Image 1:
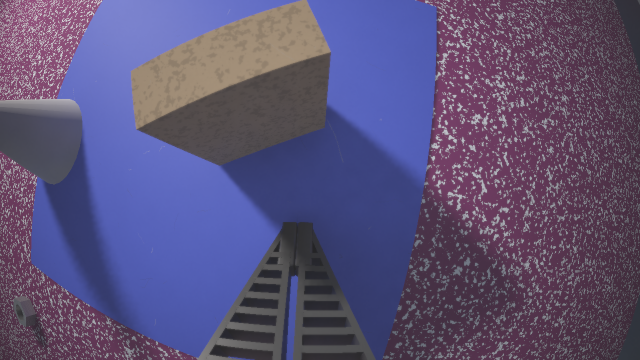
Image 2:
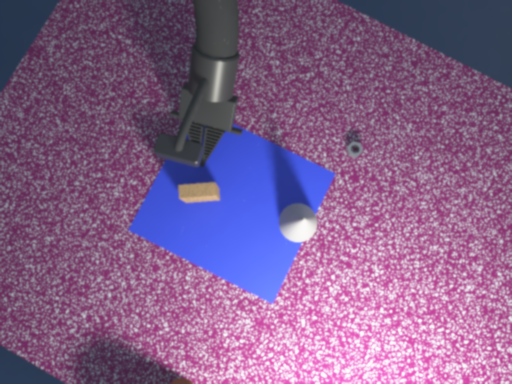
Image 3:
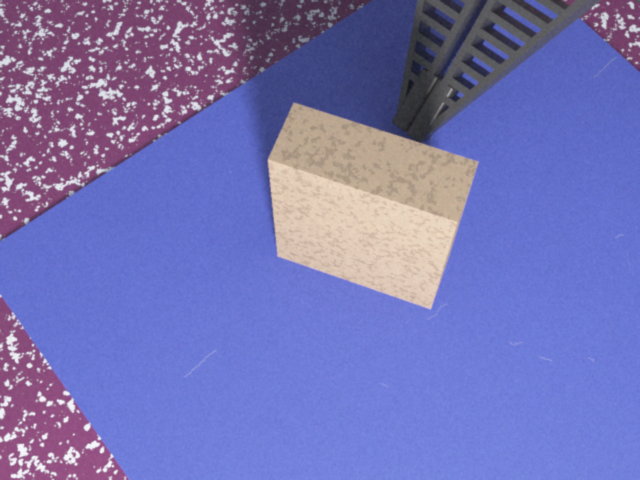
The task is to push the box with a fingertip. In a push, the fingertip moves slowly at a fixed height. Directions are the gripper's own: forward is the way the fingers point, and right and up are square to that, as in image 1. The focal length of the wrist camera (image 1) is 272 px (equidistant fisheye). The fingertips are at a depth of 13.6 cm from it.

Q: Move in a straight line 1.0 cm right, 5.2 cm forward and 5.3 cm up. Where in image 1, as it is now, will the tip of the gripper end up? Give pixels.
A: (319, 90)

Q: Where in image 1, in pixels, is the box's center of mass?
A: (248, 102)

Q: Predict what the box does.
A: It slides, and turns counterclockwise by about 30° (seen from above).

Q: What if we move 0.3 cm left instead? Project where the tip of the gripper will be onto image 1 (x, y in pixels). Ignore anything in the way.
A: (292, 227)

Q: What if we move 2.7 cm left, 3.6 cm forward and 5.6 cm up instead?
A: (246, 97)
